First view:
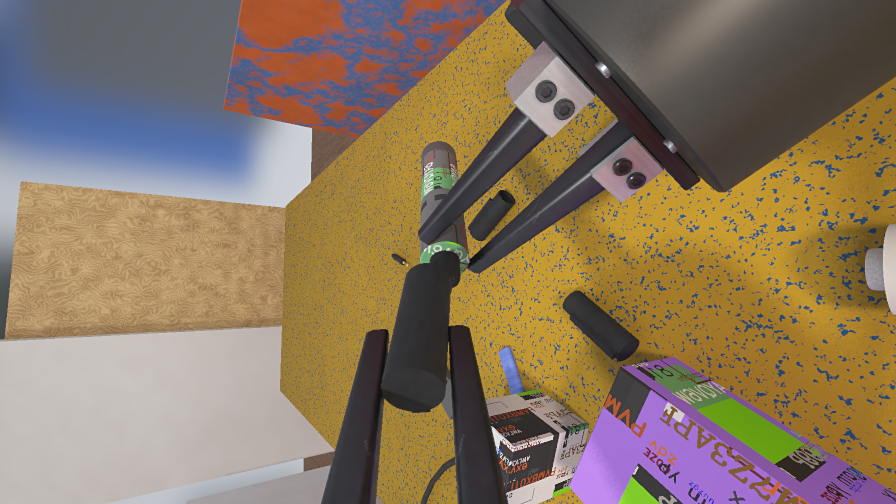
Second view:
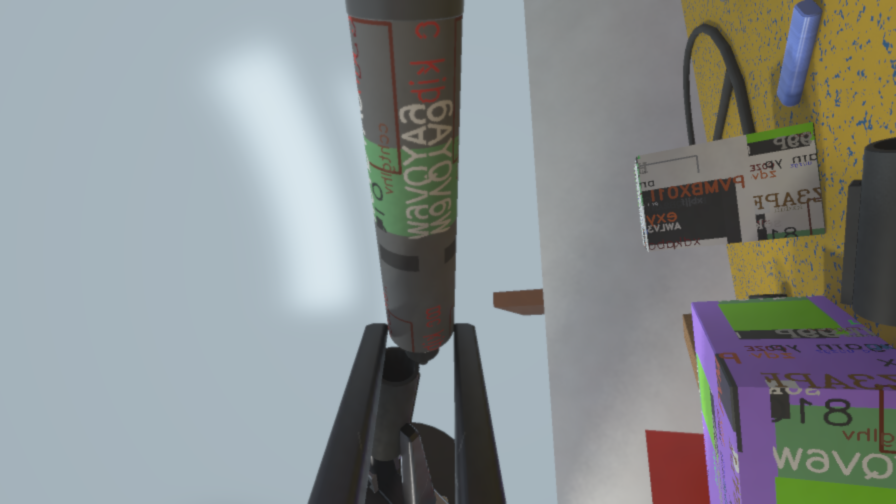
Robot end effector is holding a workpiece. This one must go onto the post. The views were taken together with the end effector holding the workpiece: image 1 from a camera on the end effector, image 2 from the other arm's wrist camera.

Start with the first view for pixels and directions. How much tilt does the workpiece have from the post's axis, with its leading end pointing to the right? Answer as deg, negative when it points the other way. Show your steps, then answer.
Leading end at (428, 281)
30 mm back along its center line: (419, 341)
If it were straight, that would be at (428, 350)
The difference has a component of 8.1 px to the left
At about 3.37 px/mm, that's 8.1 / 3.37 = 2.4 mm
Its tail end leans asin(2.4 / 30) = 5° that way, so its leading end points to the right
Answer: 5
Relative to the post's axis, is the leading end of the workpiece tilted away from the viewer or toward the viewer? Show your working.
If it were straight, the workpiece would be seen about 44° from end-on
It's seen about 36° from end-on
Its tail end leans 44 - 36 = 8° toward the viewer, so its leading end points away from the viewer
Answer: away
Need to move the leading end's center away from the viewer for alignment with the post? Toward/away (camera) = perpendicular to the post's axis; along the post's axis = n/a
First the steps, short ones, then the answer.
The first view: leading end at (428, 281), post at (446, 291)
The second view: leading end at (395, 365), post at (423, 360)
Let g be the gap along the axis, d the offset away from the first view's camera, and s the offset to the right in the first view
s ≈ -6.6 mm
In the first view it looks -3.9 mm out along the axis: 0.71 g + 0.71 d + 0.02 s = -3.9
In the second view it looks 0.8 mm out along the axis: 0.59 g - 0.56 d + 0.57 s = 0.8
Solving: g = 1.4 mm, d = -6.7 mm
Answer: yes
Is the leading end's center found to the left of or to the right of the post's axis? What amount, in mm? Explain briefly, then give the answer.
Leading end at (428, 281), post at (446, 291)
Gap along the axis ≈ 1.4 mm
Pushed straight on, it lands at (428, 279)
Its miss has a component of 18.0 px to the left
Scale that way ≈ 2.72 px/mm
Offset = 18.0 / 2.72 = 6.6 mm
Answer: 6.6 mm left
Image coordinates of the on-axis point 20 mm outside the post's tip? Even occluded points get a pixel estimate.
(448, 334)
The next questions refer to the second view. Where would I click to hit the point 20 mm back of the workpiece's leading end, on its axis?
(390, 400)
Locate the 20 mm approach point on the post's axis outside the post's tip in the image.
(424, 393)
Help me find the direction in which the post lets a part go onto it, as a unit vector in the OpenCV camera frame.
[0.01, -0.79, -0.62]
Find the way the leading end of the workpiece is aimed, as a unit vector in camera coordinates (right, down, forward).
[0.16, -0.81, -0.57]
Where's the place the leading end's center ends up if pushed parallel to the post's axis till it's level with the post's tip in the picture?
(395, 362)
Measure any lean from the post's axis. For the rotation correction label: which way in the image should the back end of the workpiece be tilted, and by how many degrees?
Right, 9°
